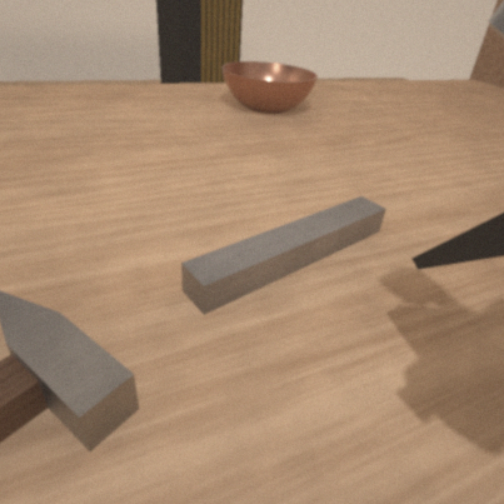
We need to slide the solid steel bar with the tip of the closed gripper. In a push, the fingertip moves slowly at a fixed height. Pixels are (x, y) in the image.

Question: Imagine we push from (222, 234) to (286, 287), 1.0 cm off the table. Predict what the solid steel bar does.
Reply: It slides, and turns counterclockwise by about 35° (seen from above).

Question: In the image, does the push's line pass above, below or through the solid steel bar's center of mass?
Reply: Below it

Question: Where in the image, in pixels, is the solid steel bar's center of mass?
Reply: (296, 244)

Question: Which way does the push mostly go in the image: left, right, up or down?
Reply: right
